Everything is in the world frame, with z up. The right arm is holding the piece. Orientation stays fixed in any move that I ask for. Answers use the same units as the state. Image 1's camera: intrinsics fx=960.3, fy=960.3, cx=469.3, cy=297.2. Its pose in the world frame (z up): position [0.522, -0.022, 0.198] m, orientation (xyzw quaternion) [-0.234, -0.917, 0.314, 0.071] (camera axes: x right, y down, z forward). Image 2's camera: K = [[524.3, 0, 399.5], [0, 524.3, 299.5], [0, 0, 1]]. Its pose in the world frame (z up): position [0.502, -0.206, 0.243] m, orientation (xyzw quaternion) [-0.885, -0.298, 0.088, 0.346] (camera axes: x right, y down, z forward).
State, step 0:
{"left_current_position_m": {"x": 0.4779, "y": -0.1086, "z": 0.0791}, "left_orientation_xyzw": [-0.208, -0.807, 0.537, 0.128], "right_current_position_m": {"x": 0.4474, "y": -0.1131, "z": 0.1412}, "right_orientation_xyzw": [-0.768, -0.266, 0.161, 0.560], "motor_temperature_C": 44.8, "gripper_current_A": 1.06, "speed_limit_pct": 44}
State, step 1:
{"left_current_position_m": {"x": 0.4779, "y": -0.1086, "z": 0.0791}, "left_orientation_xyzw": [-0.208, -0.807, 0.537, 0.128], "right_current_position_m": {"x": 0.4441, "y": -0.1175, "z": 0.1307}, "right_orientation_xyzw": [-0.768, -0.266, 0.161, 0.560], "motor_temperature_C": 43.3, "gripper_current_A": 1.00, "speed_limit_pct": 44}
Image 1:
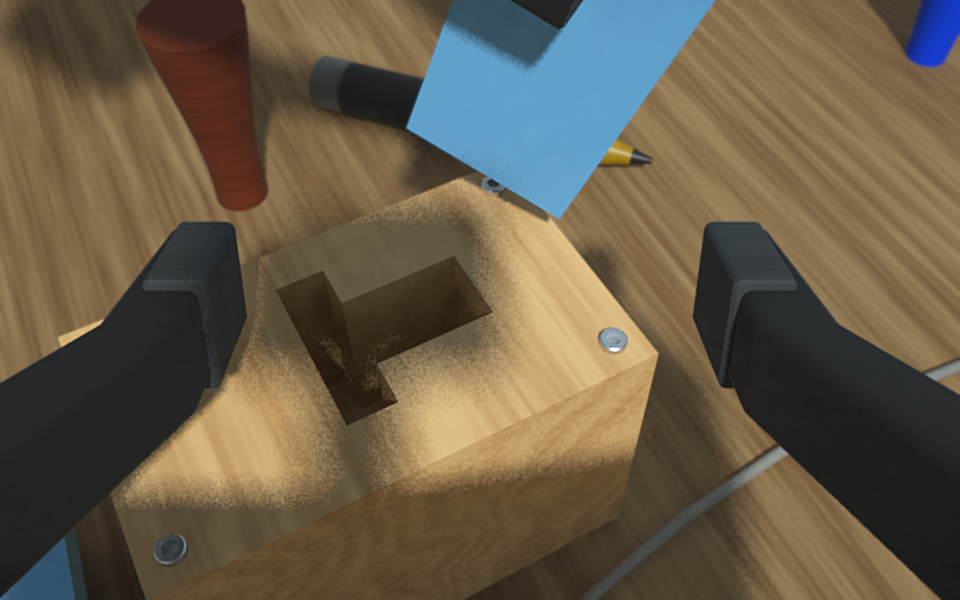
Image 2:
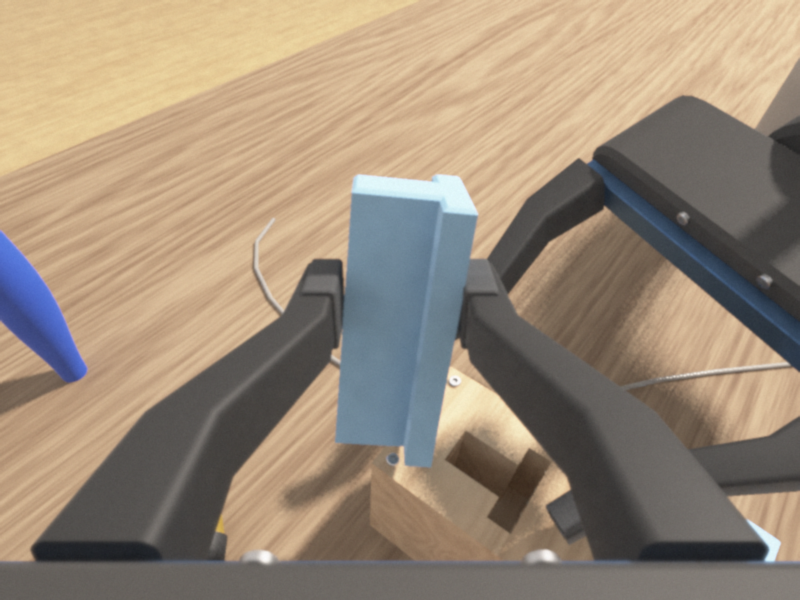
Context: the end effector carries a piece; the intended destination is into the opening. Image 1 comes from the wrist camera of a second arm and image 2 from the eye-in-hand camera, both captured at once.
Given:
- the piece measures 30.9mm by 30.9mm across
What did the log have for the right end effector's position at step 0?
{"x": 0.4474, "y": -0.1131, "z": 0.1412}

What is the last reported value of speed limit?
44%

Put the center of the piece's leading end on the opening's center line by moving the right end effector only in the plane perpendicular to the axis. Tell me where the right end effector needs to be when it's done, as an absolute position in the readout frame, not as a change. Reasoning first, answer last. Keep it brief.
Now at {"x": 0.4441, "y": -0.1175, "z": 0.1307}
Move by {"x": 0.0356, "y": 0.0193, "z": 0.0000}
x: 0.4441 + 0.0356 = 0.4797
y: -0.1175 + 0.0193 = -0.0982
z: 0.1307 + 0.0000 = 0.1307
Final answer: {"x": 0.4797, "y": -0.0982, "z": 0.1307}
